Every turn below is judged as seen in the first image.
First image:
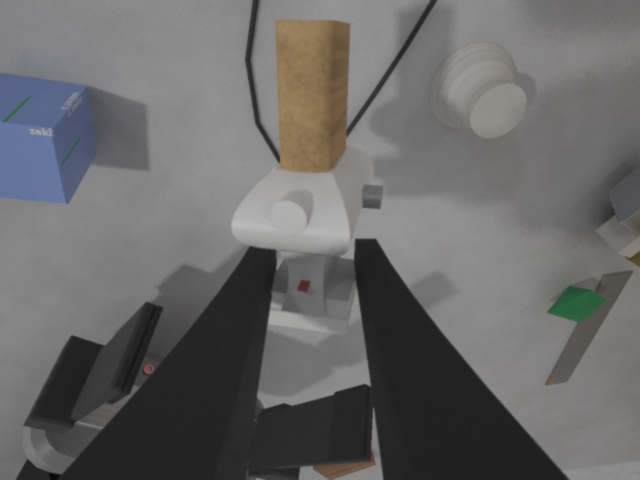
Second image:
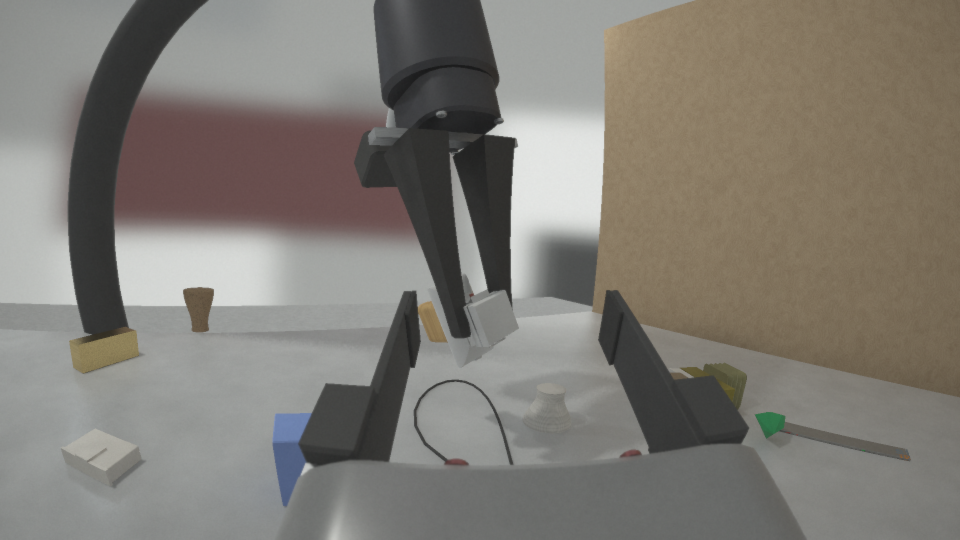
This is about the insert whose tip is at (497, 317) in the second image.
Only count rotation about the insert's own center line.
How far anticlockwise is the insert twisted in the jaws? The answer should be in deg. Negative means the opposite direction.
-12
